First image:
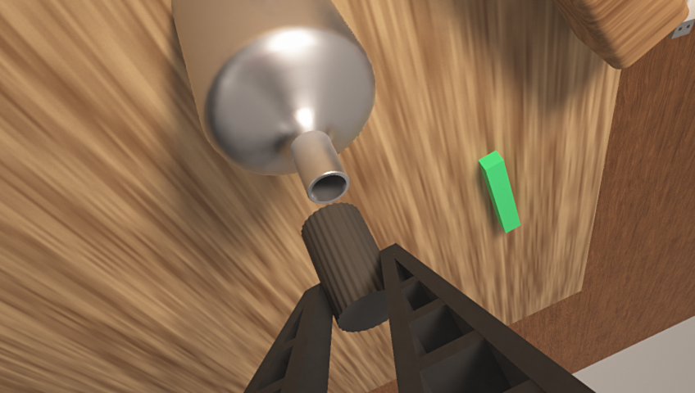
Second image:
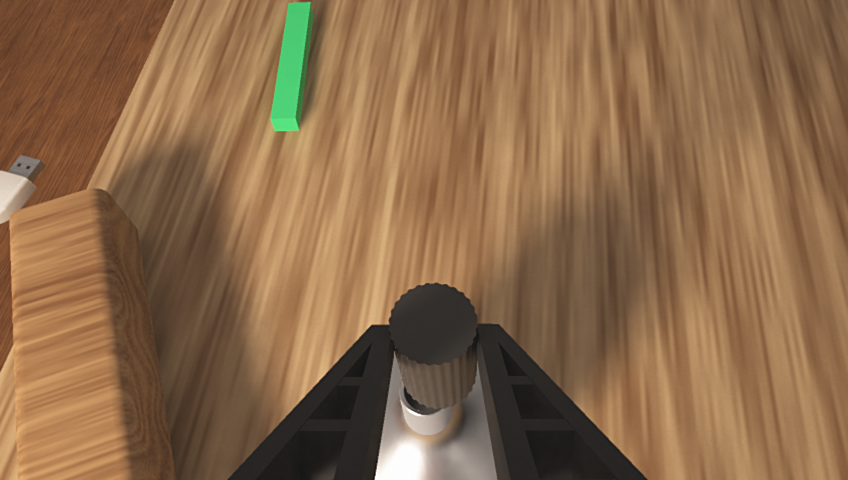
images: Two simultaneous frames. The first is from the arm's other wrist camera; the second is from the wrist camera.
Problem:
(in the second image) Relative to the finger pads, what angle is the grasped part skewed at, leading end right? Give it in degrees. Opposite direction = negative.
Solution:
3
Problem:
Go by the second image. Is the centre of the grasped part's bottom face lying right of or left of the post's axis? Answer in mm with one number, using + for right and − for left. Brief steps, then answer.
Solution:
Leading end at (439, 371), post at (425, 389)
Gap along the axis ≈ 10.6 mm
Pushed straight on, it lands at (440, 387)
Its miss has a component of 15.1 px right
Scale that way ≈ 4.32 px/mm
Offset = 15.1 / 4.32 = 3.5 mm
Answer: 3.5
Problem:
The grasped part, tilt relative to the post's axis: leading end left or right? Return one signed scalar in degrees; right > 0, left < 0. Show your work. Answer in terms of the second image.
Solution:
Leading end at (439, 371)
20 mm back along its center line: (434, 337)
If it were straight, that would be at (437, 336)
The difference has a component of 2.3 px left
At about 5.24 px/mm, that's 2.3 / 5.24 = 0.4 mm
Its tail end leans asin(0.4 / 20) = 1° that way, so its leading end points right
Answer: 1
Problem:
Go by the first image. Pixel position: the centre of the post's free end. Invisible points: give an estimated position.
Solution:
(329, 188)
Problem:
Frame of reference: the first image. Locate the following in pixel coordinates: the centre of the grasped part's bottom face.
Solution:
(331, 224)
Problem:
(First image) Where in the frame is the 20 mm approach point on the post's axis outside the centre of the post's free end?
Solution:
(354, 245)
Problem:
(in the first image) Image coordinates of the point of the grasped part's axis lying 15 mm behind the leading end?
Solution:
(352, 270)
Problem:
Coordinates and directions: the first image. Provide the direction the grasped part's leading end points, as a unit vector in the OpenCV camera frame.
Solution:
[-0.35, -0.69, 0.63]
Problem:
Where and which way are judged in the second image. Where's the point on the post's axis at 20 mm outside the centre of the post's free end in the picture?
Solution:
(421, 359)
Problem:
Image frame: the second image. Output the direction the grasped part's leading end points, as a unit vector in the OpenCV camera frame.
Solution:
[0.06, 0.51, 0.86]
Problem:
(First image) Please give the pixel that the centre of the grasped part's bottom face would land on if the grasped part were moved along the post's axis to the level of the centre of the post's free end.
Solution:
(318, 196)
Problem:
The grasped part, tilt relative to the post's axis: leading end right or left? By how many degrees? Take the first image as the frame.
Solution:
1° left
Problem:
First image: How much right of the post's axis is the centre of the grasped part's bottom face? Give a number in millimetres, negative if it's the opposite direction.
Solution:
-3.3
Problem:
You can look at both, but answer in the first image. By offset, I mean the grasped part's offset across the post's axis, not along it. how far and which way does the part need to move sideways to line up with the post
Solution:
3.3 mm right
